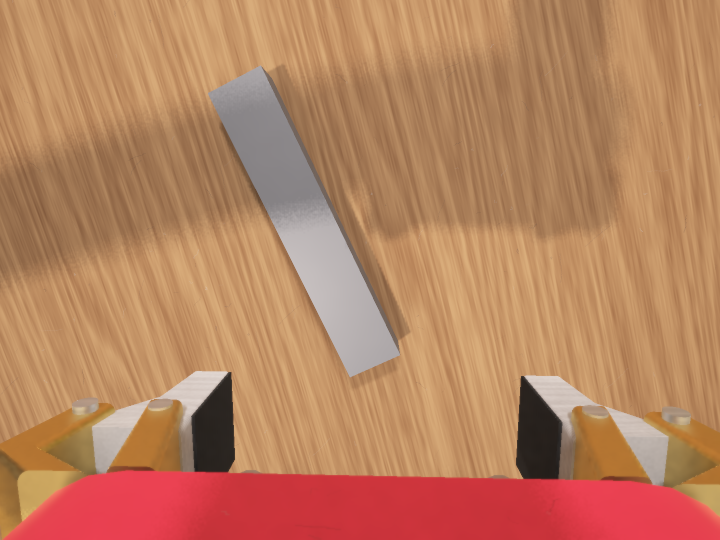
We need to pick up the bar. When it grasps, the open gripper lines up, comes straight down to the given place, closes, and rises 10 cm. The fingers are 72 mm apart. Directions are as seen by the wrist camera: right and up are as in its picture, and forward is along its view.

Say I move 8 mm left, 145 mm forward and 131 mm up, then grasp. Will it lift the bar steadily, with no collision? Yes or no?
No
